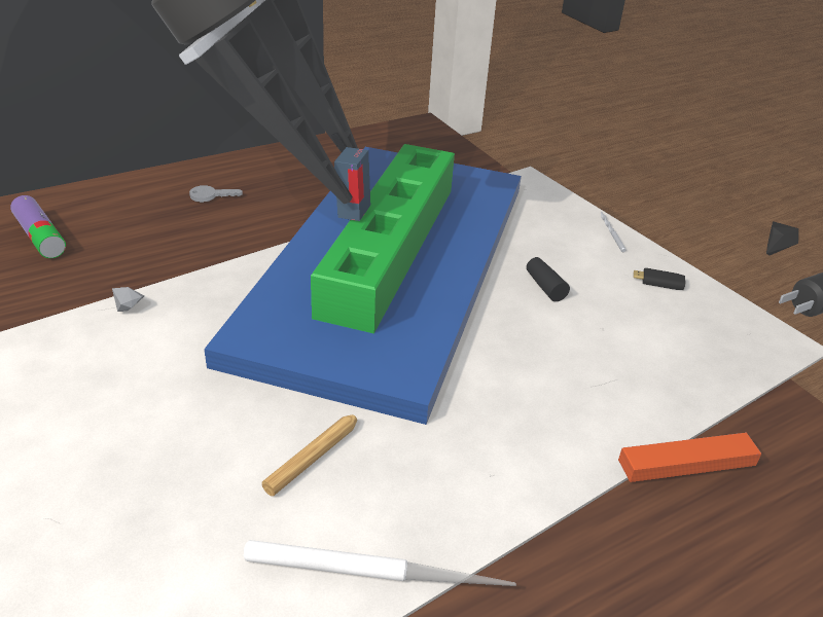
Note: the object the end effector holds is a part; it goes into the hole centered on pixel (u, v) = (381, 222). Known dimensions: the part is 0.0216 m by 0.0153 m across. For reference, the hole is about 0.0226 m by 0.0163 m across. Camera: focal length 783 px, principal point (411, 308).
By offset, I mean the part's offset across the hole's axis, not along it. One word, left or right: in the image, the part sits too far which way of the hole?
left
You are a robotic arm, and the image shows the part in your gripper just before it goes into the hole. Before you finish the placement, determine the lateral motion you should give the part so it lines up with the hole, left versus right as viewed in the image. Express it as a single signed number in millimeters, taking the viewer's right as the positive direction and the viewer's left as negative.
+18.2 mm
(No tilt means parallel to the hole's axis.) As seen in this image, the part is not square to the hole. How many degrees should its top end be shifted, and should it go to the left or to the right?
3 degrees, to the right
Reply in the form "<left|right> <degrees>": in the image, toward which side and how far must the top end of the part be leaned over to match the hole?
right 3
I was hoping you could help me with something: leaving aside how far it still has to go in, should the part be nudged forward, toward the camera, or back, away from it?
forward
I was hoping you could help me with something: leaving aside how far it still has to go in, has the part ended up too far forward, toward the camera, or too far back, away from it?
back
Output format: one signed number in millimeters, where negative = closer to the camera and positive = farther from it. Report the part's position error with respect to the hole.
9.5
